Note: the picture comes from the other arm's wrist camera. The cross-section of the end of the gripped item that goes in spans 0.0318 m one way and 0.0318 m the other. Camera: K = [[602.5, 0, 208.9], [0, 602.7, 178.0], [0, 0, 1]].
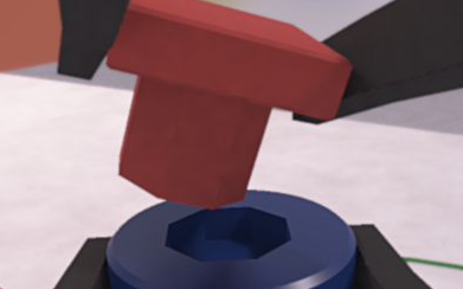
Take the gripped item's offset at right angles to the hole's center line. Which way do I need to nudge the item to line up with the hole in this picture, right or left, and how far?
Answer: Right, 11.3 mm

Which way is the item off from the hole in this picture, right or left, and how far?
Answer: Left, 11.3 mm

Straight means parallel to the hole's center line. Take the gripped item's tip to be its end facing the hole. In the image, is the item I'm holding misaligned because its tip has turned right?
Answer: No

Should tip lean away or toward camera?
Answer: toward

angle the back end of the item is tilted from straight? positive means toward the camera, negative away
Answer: +2°
